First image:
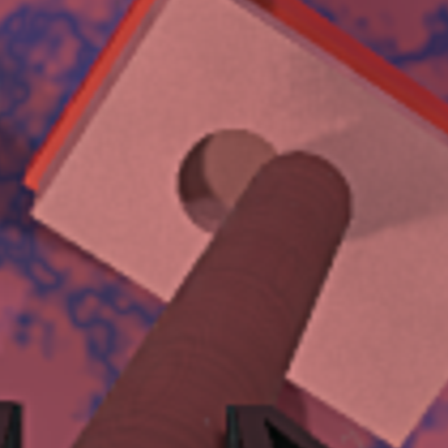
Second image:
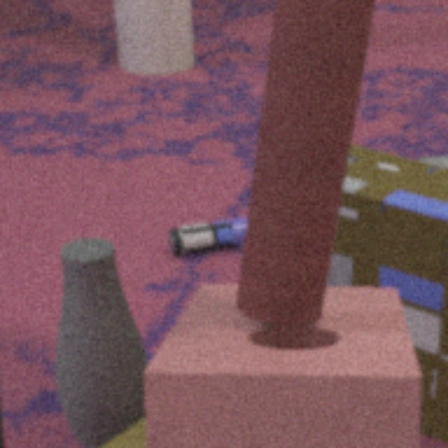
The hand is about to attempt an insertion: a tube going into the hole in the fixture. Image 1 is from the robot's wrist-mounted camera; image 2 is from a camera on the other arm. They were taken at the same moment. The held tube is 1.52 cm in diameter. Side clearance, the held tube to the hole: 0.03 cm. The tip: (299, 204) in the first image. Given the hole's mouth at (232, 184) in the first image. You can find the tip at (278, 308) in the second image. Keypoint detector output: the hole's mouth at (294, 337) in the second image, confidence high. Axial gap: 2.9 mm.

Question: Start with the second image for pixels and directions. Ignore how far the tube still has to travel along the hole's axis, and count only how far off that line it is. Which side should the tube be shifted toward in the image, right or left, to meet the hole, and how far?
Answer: Right, 2.7 mm
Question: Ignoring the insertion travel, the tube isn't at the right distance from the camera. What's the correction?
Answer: Bring it closer to the camera.
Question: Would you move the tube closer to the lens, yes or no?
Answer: Yes
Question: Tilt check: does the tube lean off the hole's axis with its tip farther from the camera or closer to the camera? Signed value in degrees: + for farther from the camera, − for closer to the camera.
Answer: +10
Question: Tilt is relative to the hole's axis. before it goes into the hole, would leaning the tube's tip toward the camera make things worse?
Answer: no
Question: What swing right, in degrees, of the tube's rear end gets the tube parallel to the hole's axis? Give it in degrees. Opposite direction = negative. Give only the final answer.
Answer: -8
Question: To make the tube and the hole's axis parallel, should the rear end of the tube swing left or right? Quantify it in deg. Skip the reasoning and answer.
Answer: 8° left
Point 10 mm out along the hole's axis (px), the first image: (236, 199)
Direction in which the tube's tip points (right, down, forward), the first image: [0.21, -0.32, 0.92]
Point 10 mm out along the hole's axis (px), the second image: (295, 279)
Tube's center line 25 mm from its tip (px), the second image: (300, 170)
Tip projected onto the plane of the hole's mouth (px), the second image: (278, 324)
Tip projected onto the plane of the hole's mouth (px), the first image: (297, 200)
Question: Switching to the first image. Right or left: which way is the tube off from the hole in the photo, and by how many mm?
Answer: Right, 9.3 mm
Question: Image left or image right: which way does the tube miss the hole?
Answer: Image right
